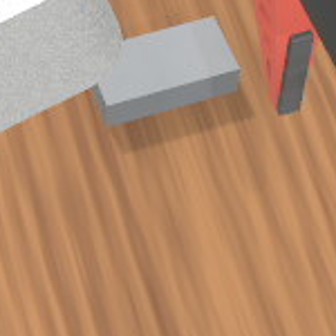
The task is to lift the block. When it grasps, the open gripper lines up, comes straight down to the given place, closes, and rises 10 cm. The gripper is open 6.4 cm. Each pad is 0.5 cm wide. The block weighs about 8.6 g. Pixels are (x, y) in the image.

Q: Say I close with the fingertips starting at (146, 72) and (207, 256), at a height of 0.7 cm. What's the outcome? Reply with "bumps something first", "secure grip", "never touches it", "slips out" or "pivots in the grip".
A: bumps something first
